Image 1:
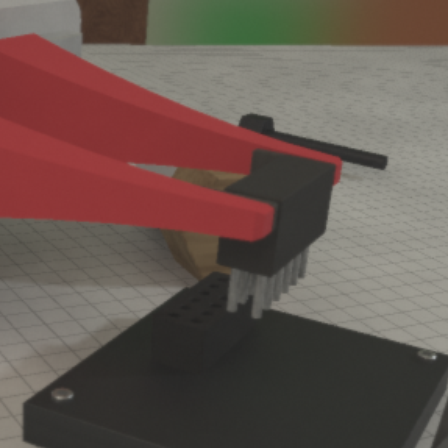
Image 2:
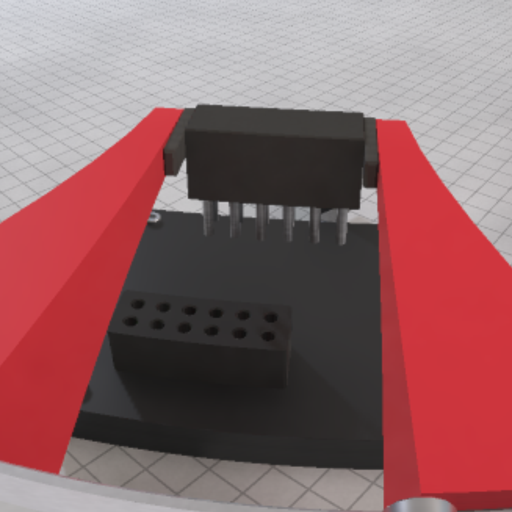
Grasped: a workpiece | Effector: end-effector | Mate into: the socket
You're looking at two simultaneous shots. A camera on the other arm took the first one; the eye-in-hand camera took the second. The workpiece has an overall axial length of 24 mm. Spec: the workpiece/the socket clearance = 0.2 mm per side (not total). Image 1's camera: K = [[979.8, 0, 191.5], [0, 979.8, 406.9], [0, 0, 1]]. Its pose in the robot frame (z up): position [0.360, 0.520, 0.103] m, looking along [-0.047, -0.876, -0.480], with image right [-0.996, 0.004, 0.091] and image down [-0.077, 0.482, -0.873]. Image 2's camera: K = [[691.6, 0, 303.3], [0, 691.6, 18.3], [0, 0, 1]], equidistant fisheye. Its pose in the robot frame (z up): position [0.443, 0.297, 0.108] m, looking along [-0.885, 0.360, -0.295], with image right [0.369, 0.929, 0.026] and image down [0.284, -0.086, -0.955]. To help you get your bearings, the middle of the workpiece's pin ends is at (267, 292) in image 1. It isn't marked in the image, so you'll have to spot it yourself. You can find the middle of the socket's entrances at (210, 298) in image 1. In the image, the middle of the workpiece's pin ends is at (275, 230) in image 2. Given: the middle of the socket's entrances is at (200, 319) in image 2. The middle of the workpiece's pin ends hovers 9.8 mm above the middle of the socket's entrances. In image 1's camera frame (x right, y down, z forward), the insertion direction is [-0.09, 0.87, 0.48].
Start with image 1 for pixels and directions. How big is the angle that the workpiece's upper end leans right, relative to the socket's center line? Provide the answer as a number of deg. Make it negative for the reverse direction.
0

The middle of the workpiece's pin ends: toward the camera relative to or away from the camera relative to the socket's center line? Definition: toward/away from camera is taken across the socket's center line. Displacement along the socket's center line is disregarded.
Toward

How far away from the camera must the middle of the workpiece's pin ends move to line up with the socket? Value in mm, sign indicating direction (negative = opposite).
17

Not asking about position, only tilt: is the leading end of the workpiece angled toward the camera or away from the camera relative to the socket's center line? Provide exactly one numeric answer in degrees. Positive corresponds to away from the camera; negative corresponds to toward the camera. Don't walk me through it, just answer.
0

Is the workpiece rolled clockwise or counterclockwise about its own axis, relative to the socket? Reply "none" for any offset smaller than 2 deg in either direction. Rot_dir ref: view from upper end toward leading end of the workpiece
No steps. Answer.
none

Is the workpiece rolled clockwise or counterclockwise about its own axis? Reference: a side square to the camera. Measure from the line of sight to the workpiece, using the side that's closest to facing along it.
Clockwise
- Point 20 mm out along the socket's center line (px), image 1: (219, 211)
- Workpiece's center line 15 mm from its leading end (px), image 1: (277, 220)
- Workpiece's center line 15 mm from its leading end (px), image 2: (276, 164)
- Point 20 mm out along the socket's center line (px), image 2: (194, 233)
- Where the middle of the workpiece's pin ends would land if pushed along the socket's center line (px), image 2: (275, 270)
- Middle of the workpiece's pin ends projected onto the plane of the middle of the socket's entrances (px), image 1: (261, 336)
